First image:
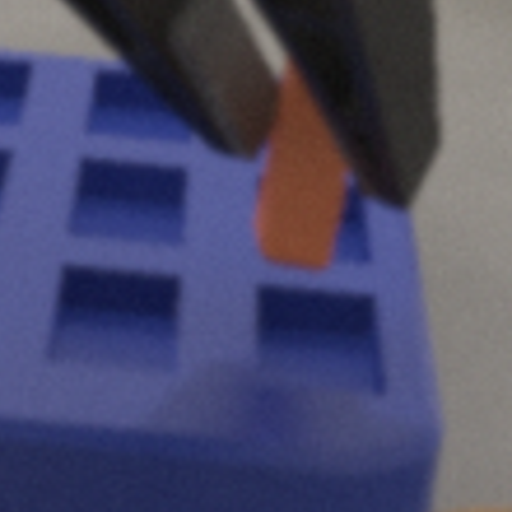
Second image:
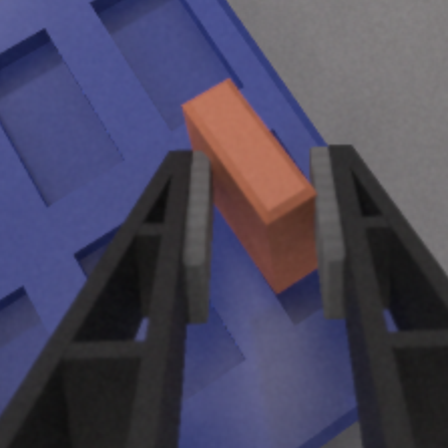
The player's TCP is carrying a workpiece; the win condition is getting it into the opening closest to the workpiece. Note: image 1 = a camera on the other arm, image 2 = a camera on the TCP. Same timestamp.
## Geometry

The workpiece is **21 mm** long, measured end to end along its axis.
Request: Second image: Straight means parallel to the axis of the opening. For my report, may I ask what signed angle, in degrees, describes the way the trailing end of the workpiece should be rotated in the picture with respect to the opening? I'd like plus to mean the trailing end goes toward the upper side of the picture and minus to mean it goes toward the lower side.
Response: -13°

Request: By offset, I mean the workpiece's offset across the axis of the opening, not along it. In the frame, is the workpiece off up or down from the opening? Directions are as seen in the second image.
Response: down

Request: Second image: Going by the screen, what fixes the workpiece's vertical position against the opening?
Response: Bring it higher

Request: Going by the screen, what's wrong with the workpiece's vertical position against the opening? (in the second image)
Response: It's low

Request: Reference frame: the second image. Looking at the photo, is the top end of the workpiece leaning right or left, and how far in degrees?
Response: Left, 3°

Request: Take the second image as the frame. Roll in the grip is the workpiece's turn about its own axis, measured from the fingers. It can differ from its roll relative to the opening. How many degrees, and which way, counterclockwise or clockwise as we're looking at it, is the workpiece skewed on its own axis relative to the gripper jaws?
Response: 31 degrees counterclockwise

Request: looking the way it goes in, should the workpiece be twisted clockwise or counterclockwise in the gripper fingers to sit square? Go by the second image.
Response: clockwise

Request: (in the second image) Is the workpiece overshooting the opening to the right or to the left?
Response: left
